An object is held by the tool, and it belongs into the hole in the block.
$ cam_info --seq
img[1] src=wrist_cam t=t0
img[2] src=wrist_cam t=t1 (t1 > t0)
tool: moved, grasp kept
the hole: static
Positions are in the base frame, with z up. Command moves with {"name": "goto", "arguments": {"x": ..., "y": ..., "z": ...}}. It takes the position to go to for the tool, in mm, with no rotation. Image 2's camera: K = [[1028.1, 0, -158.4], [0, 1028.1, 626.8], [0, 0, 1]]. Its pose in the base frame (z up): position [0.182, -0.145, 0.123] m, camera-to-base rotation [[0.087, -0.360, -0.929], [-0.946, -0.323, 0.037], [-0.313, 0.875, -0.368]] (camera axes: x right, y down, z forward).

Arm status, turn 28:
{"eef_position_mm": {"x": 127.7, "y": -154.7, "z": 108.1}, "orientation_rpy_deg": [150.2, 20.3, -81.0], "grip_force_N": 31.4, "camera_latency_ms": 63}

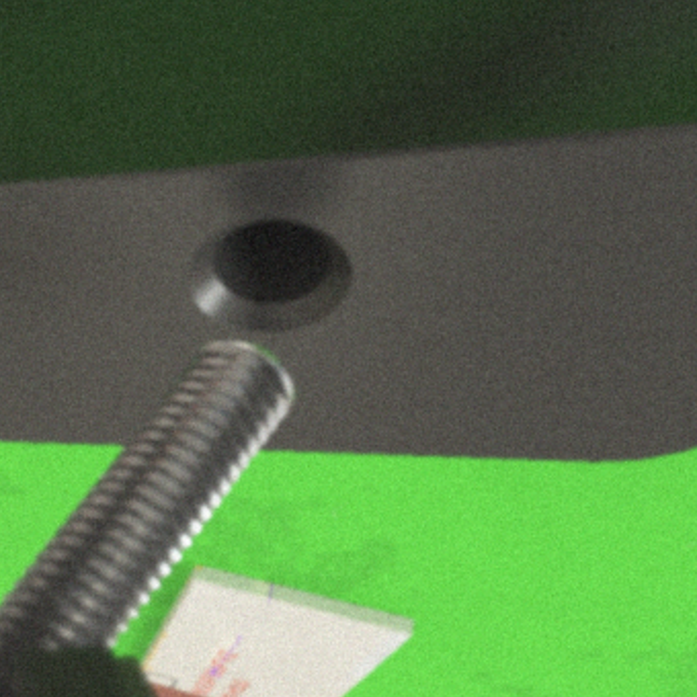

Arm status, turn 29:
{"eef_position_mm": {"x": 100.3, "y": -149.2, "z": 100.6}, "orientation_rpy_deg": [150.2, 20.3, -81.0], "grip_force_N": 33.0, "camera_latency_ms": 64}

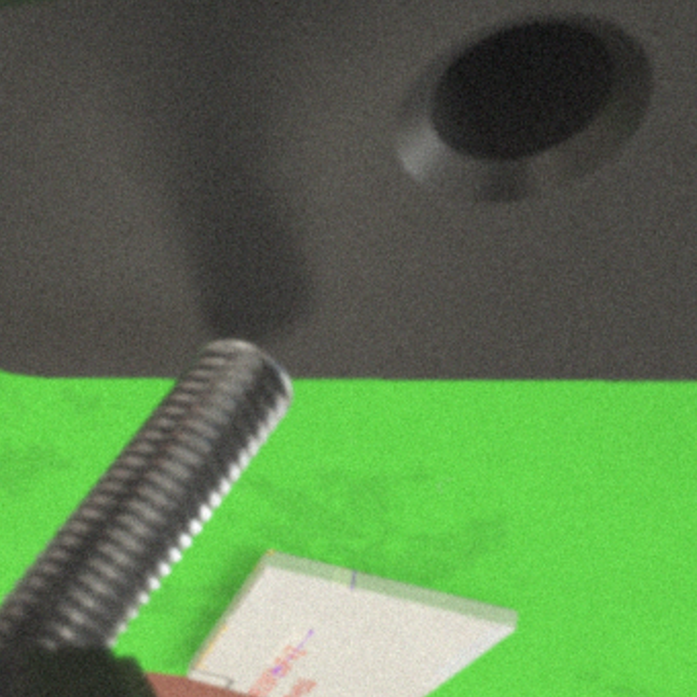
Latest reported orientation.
[150.2, 20.3, -81.0]
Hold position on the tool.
{"name": "goto", "arguments": {"x": 100.3, "y": -149.2, "z": 100.6}}
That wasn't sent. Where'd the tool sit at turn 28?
{"x": 127.7, "y": -154.7, "z": 108.1}
